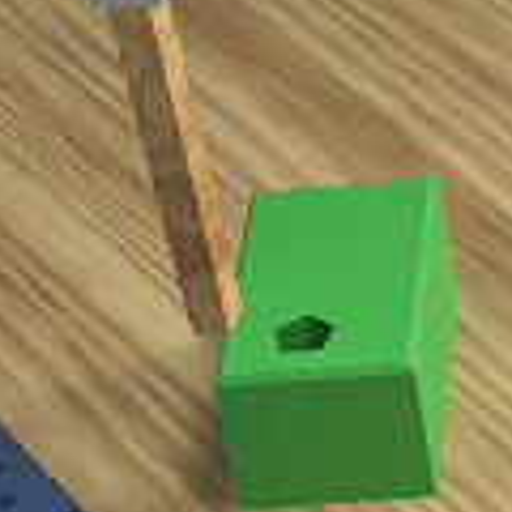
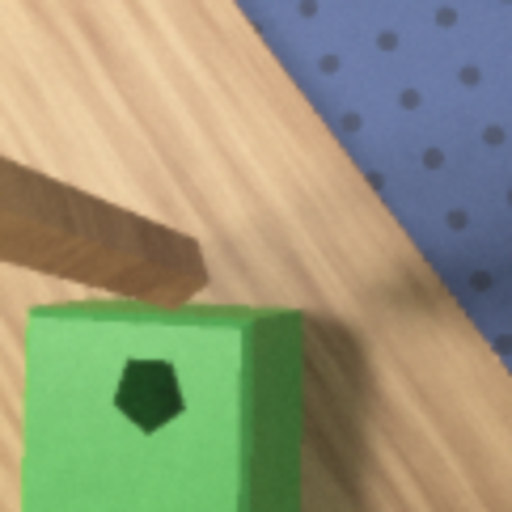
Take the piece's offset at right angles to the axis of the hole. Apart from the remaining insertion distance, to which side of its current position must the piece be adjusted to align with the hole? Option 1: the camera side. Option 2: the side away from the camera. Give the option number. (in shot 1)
2
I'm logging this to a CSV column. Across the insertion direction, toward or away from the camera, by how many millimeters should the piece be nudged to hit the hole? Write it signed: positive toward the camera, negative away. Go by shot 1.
-14
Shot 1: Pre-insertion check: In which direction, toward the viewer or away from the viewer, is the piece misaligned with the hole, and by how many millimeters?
Toward the viewer, 14 mm
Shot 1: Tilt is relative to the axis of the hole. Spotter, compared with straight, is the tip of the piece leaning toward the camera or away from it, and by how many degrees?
Away from the camera, 9°
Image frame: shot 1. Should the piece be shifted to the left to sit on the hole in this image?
No
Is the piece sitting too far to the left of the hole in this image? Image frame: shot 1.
Yes
